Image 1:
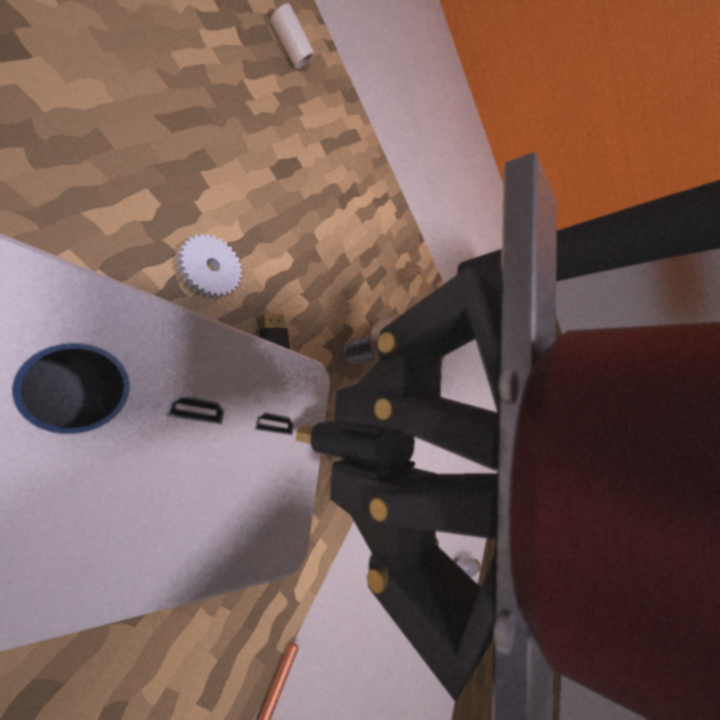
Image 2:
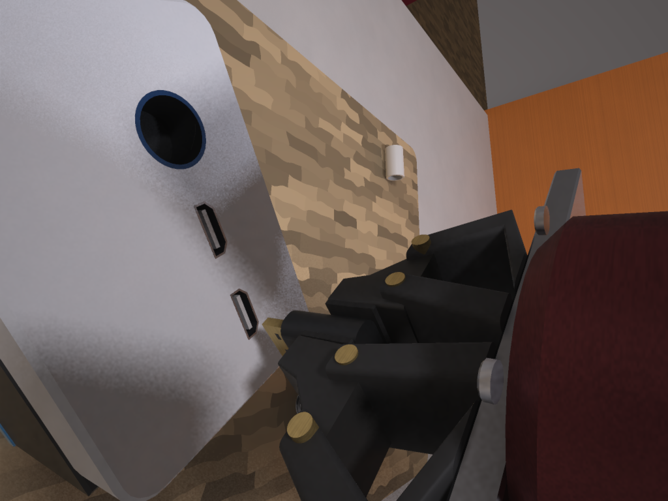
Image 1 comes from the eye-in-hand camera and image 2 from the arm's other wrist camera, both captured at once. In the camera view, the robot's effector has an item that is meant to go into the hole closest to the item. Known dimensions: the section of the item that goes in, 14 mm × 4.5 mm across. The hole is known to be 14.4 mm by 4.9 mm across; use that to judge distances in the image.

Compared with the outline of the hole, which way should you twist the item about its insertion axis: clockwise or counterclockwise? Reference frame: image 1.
Twist it clockwise.
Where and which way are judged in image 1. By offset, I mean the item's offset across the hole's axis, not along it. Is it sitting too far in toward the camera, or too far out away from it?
Too far out away from it
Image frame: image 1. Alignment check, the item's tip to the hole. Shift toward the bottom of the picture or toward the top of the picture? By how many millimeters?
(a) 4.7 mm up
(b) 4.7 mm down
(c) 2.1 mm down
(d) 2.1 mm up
d
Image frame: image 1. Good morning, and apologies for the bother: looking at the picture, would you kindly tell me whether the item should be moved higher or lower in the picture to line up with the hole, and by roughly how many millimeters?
Higher, by 2.1 mm
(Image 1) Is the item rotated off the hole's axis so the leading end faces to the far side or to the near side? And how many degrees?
Far side, 1°
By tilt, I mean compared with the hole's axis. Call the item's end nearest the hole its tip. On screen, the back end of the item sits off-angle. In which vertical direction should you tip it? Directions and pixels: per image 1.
Up
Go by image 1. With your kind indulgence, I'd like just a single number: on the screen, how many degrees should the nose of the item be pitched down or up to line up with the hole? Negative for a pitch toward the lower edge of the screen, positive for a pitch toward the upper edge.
-6°
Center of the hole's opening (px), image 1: (276, 423)
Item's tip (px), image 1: (312, 431)
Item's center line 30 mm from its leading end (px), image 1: (387, 446)
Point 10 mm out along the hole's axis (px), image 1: (296, 424)
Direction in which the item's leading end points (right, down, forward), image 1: [-0.77, 0.01, 0.64]
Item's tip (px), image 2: (277, 336)
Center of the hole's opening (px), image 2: (246, 312)
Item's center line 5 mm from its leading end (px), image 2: (289, 338)
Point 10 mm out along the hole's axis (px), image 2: (270, 314)
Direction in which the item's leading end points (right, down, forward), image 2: [-0.77, 0.01, 0.64]
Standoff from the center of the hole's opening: 11.2 mm
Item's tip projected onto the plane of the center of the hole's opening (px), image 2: (250, 333)
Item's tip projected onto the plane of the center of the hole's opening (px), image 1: (290, 430)
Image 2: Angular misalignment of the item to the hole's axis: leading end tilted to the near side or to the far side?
Far side
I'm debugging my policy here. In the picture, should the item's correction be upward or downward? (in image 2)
Upward
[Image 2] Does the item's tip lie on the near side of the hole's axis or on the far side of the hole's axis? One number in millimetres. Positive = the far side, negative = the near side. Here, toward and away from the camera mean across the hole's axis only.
+2.7
